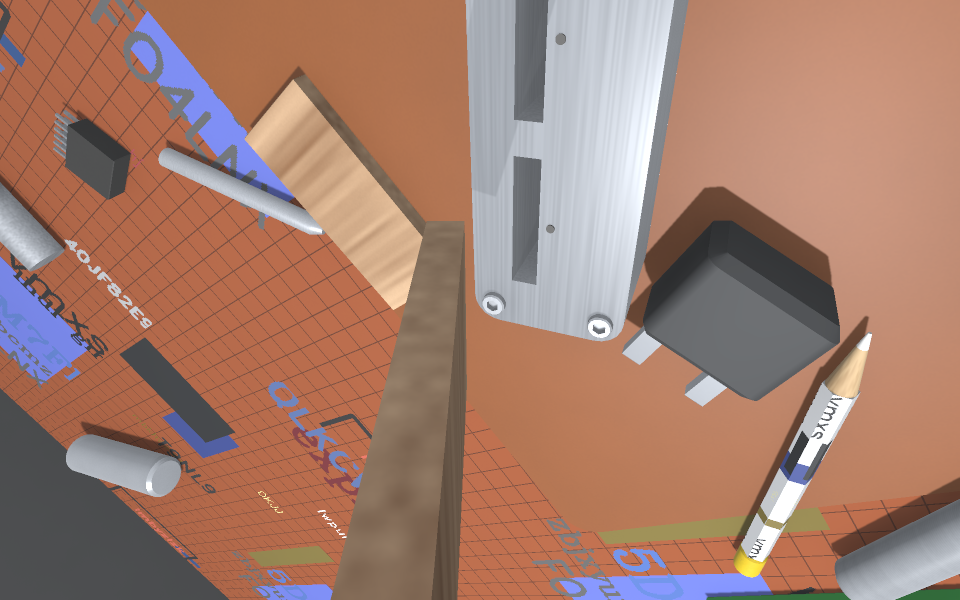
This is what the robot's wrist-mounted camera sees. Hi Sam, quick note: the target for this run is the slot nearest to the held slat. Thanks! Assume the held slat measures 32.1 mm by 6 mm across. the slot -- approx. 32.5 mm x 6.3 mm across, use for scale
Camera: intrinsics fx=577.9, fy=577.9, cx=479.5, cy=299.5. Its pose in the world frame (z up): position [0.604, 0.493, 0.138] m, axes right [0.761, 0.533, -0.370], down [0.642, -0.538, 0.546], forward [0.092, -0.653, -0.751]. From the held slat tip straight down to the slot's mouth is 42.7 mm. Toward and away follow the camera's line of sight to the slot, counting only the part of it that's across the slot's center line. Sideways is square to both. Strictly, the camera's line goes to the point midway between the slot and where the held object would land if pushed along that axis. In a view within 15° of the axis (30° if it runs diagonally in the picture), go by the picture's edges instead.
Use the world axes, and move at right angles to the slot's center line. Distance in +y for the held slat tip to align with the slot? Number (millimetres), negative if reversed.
-4.0
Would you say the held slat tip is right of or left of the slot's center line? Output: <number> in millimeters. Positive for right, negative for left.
-2.7
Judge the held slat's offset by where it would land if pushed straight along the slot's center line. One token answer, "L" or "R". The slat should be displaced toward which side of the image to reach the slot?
R
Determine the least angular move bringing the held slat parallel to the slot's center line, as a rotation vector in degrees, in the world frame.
[19, -13, 0]
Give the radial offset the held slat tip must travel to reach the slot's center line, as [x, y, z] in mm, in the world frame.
[3.1, -4.0, 0.0]
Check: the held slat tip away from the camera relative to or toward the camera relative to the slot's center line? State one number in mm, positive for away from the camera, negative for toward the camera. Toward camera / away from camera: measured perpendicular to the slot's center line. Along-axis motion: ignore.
-4.3
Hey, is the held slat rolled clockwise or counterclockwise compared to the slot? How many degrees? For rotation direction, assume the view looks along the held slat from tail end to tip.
0 deg
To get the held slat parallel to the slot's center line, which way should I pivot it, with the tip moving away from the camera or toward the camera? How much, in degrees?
Toward, 18 deg
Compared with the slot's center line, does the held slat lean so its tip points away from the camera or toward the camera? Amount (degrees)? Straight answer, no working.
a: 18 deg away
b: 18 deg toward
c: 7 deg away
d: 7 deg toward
a
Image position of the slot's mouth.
x=525, y=224
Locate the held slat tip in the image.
x=448, y=309
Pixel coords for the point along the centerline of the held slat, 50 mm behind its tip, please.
x=419, y=561
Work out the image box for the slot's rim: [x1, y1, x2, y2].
[512, 155, 541, 285]
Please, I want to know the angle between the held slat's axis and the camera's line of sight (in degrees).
29 deg
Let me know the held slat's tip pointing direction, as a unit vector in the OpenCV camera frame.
[0.01, -0.47, 0.88]
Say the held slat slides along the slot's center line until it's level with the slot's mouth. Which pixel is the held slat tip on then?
x=525, y=204
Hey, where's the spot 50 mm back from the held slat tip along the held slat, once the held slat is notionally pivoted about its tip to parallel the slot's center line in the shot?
x=256, y=570
